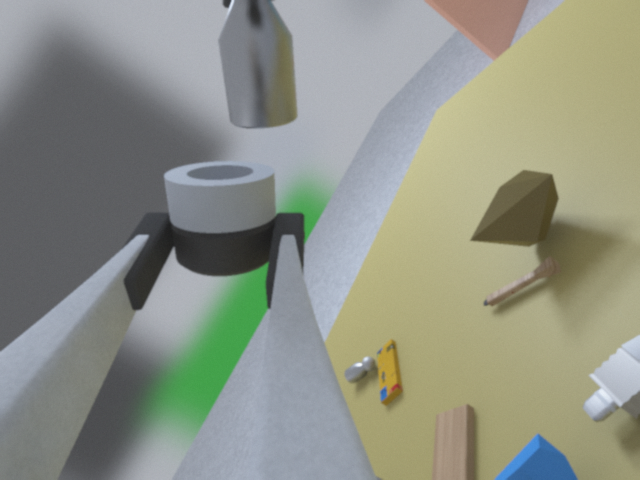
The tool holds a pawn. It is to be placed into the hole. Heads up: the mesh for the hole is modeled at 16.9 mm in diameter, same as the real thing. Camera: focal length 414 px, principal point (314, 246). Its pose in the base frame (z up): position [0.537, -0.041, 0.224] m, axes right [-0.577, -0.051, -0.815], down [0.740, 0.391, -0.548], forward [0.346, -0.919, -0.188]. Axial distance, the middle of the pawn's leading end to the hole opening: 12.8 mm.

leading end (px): (264, 120)
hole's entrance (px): (220, 172)
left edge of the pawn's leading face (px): (232, 123)
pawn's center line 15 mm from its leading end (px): (257, 53)
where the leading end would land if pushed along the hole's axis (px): (266, 171)

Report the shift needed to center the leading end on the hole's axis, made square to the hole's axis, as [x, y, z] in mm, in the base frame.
[6.8, 1.3, 9.6]

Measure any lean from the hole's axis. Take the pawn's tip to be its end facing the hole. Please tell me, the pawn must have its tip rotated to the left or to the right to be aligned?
To the left.

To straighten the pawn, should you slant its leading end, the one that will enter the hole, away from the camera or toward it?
toward

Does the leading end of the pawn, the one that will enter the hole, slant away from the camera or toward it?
away

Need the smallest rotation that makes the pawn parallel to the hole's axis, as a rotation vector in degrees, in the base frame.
[4, -2, 6]

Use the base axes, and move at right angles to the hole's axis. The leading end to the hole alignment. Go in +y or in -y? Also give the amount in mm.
1.3 mm +y
